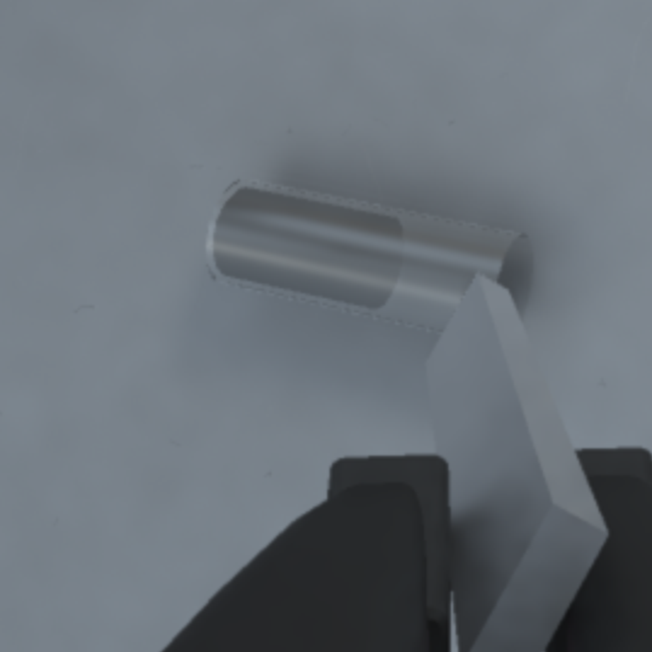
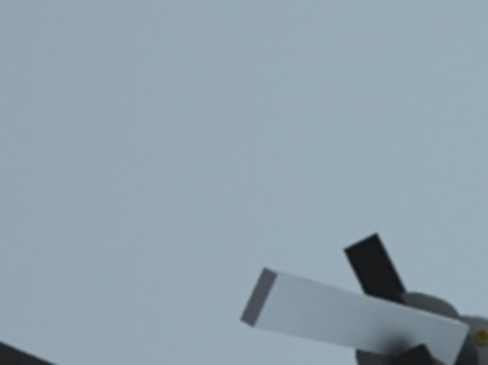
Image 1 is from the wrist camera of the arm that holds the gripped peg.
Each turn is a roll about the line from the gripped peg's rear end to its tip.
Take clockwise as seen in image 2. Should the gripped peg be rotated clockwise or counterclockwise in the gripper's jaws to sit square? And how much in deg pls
31° clockwise
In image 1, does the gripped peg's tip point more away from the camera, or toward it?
away
